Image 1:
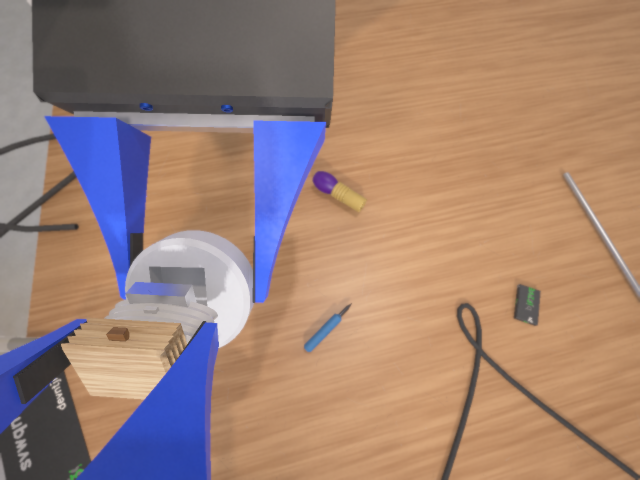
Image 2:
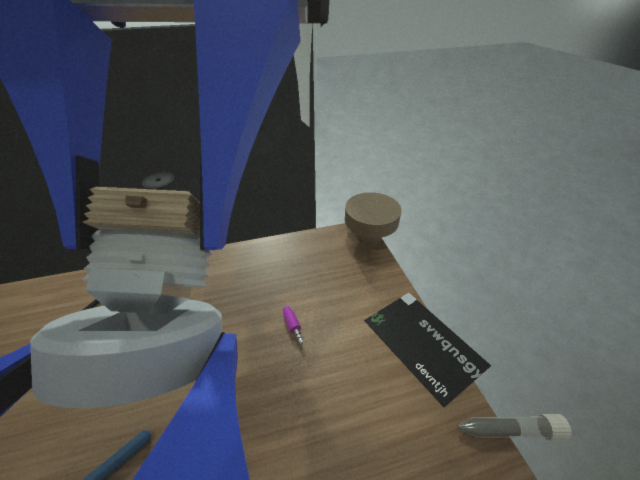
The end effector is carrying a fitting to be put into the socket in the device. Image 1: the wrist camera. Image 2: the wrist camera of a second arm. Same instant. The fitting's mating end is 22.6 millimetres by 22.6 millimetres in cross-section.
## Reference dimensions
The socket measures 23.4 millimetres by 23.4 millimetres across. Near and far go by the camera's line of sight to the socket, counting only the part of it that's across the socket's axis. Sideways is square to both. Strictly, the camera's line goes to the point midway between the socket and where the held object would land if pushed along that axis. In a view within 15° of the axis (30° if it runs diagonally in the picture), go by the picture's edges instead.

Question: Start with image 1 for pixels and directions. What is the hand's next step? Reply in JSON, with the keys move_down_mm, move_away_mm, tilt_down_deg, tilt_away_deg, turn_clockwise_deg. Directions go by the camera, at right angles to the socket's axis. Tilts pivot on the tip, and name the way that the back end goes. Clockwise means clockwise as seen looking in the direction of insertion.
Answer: {"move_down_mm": -0.1, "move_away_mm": -0.3, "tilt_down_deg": -9, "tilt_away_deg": -14, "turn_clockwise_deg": 0}
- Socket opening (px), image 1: (179, 292)
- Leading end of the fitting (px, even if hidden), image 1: (176, 295)
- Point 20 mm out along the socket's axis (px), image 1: (155, 315)
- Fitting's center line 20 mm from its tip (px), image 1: (152, 331)
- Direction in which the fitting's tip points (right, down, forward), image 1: [0.07, -0.52, 0.85]
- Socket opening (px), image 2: (139, 319)
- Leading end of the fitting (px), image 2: (140, 312)
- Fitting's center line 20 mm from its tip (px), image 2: (150, 253)
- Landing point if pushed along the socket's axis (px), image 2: (140, 318)
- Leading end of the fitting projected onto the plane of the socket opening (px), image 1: (178, 293)
